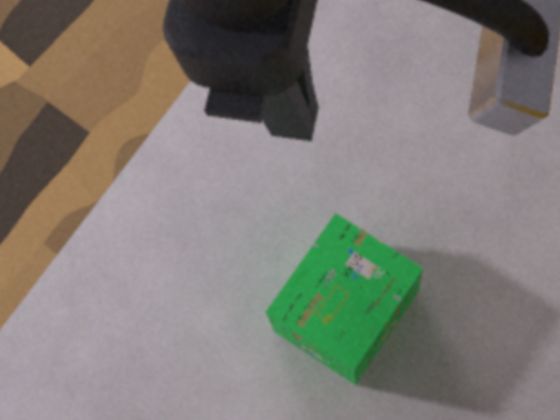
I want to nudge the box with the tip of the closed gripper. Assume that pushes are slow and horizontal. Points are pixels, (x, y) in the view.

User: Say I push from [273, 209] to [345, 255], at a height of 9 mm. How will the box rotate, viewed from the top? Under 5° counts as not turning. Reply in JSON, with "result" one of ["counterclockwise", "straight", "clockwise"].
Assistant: {"result": "clockwise"}
